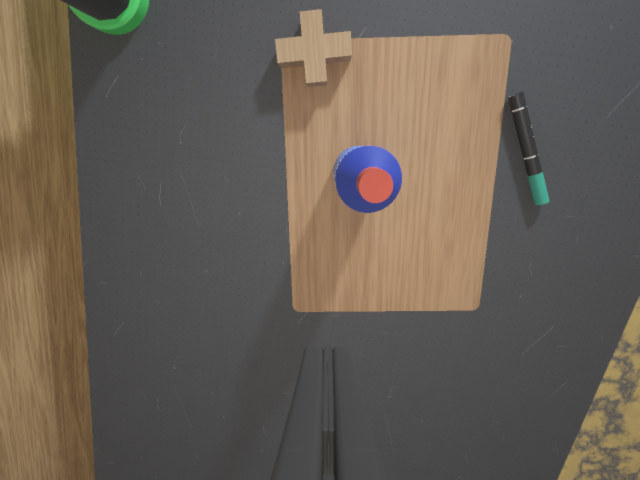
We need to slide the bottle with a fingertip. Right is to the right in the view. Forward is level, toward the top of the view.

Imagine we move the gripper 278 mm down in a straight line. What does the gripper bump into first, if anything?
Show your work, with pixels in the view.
Path of the gripper's tip: (328, 362) to (327, 210)
Height above the table: 342 mm to 65 mm
Nothing is in the way.
Answer: Nothing
